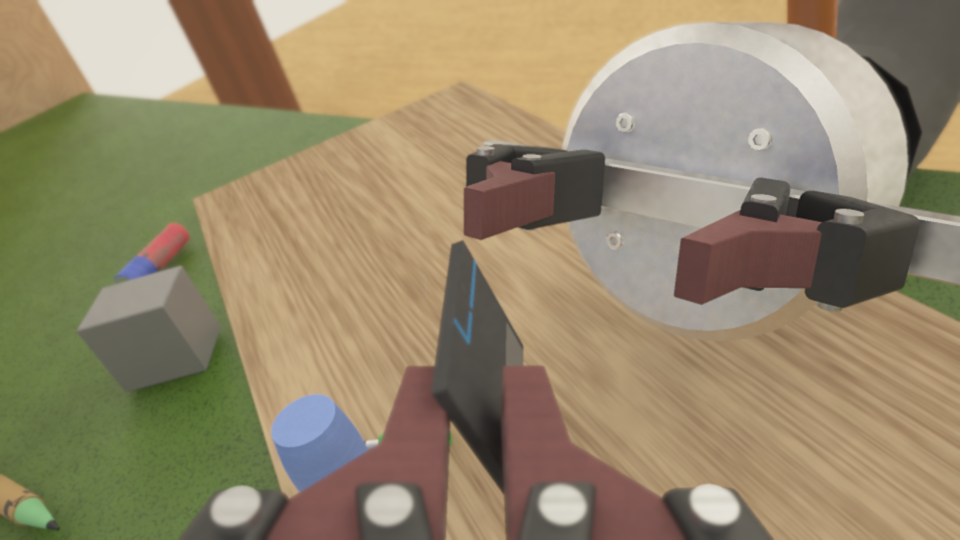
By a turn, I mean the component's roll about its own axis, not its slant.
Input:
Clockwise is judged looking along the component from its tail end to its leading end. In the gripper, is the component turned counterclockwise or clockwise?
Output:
counterclockwise
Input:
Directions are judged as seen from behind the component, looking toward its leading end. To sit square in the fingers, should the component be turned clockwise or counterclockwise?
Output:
clockwise
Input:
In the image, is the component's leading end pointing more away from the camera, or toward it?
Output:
away
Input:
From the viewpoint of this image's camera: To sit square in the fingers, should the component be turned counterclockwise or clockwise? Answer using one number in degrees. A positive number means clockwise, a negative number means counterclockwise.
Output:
25
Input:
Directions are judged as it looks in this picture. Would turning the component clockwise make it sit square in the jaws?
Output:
yes
